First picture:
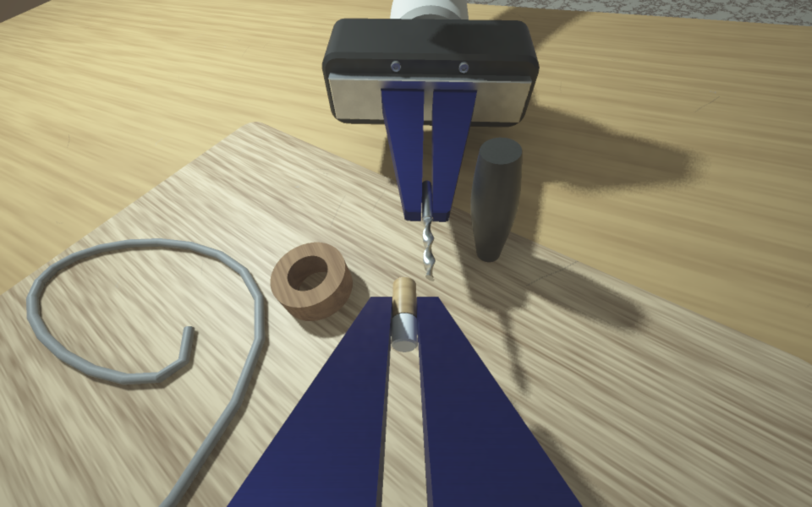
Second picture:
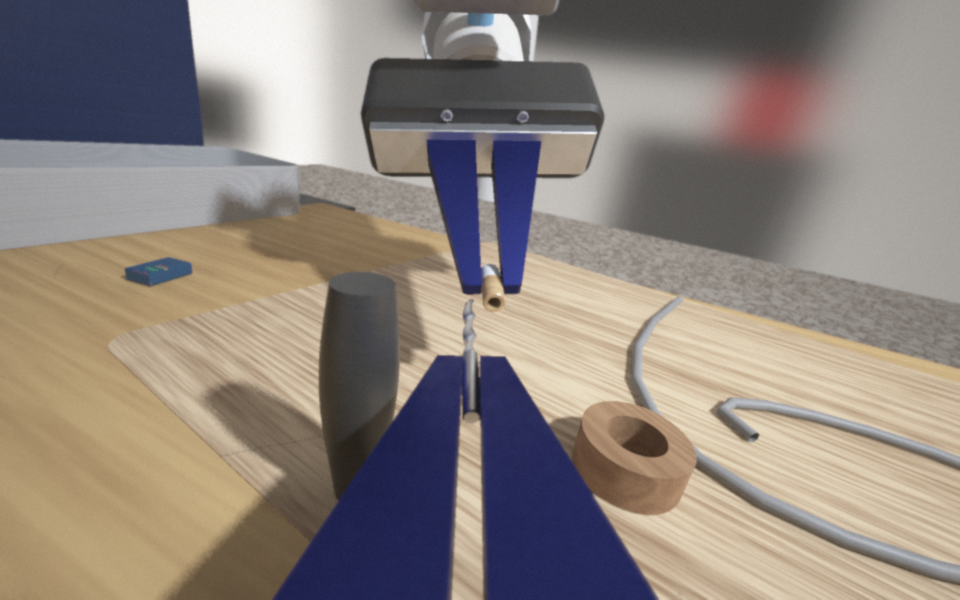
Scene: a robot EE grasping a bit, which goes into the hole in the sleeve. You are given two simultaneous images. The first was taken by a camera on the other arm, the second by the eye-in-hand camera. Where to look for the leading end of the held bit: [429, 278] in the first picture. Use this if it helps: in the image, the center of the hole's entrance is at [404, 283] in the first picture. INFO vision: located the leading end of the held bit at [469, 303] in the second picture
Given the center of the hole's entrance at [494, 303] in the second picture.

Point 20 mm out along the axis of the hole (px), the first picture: [404, 242]
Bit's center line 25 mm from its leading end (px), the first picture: [428, 227]
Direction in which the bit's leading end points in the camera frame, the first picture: [-0.02, 0.75, -0.67]
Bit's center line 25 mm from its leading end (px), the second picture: [470, 346]
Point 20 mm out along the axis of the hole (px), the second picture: [499, 336]
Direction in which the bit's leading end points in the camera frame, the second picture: [-0.03, -0.49, 0.87]
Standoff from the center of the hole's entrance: 2 mm
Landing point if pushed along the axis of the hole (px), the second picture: [469, 300]
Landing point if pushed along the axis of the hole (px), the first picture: [430, 281]
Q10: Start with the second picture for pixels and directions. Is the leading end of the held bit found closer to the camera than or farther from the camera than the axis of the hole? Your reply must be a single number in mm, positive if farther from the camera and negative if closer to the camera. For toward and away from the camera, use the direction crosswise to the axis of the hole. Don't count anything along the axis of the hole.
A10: -2
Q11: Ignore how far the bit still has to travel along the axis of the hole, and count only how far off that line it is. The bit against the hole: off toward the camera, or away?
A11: toward the camera
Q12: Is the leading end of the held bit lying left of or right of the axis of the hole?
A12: Left
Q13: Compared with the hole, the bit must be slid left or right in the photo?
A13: Right
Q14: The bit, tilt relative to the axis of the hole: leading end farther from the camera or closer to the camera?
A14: Farther
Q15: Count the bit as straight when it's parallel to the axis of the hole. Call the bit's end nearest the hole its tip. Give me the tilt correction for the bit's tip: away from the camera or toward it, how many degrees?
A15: Toward the camera, 1.5°
